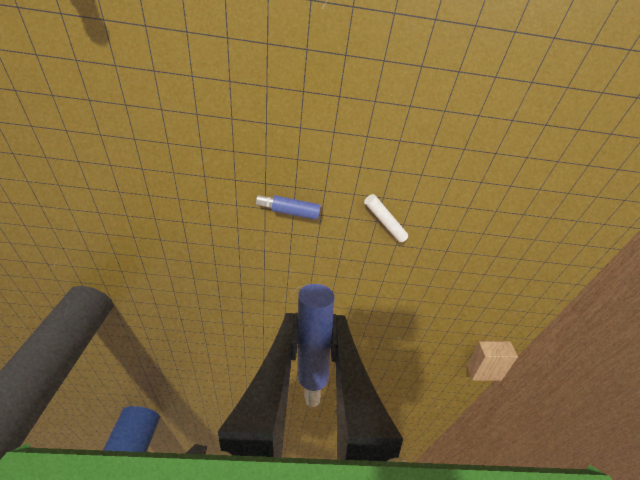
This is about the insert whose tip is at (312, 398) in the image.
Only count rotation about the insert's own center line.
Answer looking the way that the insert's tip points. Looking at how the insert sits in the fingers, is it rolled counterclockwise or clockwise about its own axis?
counterclockwise

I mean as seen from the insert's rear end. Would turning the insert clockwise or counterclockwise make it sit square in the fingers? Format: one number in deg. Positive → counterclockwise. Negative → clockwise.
-16

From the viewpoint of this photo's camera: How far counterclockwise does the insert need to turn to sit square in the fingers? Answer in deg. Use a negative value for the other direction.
-16

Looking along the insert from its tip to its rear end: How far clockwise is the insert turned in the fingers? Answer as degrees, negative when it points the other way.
+16
